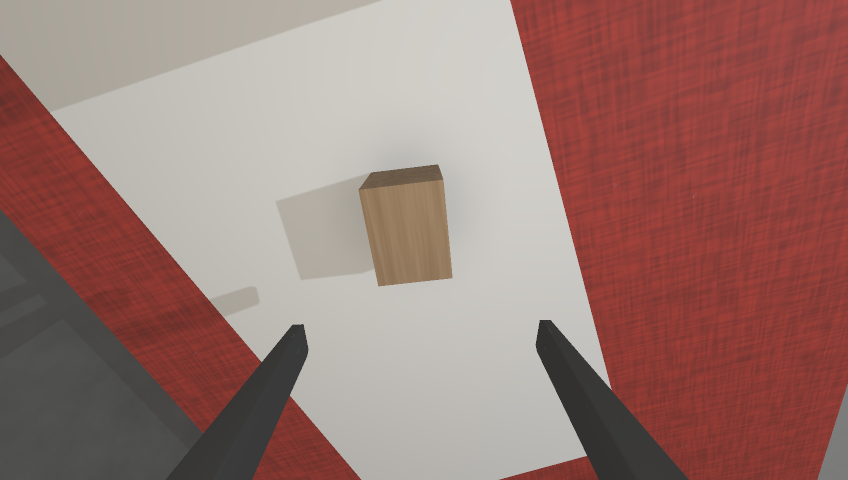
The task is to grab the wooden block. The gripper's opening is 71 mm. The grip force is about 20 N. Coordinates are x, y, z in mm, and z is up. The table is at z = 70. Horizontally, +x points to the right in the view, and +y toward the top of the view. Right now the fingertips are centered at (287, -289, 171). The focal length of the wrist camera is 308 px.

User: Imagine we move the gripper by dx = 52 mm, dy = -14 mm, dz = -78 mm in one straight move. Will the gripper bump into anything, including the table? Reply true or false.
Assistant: true

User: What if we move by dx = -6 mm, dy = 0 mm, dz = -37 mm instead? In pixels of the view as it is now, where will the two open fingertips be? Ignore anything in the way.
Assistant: (320, 276) and (491, 274)

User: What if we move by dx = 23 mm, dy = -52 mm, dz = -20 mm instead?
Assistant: (392, 400) and (556, 397)

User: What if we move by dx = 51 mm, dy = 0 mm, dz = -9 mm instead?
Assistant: (467, 317) and (678, 314)

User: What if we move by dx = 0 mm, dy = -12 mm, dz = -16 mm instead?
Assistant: (325, 333) and (517, 330)

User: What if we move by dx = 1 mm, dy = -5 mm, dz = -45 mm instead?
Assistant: (344, 277) and (503, 274)

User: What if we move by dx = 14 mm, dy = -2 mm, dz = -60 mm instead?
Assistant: (377, 256) and (522, 253)
